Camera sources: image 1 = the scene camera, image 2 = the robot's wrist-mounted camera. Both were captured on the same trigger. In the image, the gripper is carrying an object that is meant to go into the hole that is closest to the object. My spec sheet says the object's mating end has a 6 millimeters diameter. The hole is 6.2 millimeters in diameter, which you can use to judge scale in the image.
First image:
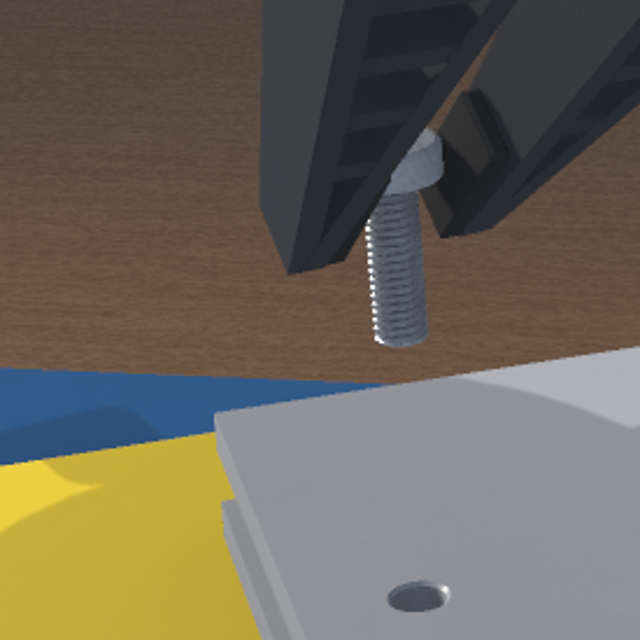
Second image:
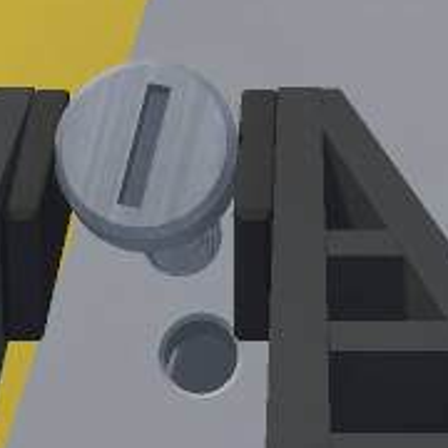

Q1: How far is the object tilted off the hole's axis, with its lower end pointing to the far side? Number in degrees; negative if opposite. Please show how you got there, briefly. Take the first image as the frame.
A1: If it were straight, the object would be seen about 68° from end-on
It's seen about 64° from end-on
Its tail end leans 68 - 64 = 4° to the near side, so its lower end points to the far side
So: 4
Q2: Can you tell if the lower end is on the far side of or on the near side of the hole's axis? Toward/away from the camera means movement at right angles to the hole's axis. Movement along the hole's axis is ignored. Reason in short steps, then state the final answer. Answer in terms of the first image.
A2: The first image: lower end at (401,336), hole at (418,596)
The second image: lower end at (181,236), hole at (200,355)
Let g be the gap along the axis, d the offset away from the first image's camera, and s the offset to the right in the first image
s ≈ -0.4 mm
In the first image it looks 27.8 mm out along the axis: 0.88 g + 0.48 d = 27.8
In the second image it looks 8.2 mm out along the axis: 0.24 g + 0.76 d - 0.6 s = 8.2
Solving: g = 31.3 mm, d = 0.6 mm
So: far side
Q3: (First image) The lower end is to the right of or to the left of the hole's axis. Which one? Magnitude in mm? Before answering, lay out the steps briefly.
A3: Lower end at (401,336), hole at (418,596)
Gap along the axis ≈ 31.4 mm
Pushed straight in, it lands at (415,593)
Its miss has a component of 3.6 px left
Scale that way ≈ 8.97 px/mm
Offset = 3.6 / 8.97 = 0.4 mm
So: 0.4 mm left
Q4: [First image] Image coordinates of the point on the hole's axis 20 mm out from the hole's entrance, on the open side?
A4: (410,434)
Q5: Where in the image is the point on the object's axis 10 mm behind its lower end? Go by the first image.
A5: (395,251)
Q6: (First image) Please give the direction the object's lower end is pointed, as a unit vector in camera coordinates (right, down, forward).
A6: [0.00, 0.93, 0.37]
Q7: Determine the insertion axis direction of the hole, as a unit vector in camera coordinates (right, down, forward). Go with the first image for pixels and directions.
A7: [-0.01, 0.95, 0.31]
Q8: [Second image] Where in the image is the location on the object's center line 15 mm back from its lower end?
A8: (158,179)
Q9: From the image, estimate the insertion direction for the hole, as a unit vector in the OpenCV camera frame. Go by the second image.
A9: [0.00, 0.49, 0.87]
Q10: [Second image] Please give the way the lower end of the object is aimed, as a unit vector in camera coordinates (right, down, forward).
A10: [0.05, 0.45, 0.89]
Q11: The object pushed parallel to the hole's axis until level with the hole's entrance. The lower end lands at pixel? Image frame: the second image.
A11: (200,345)
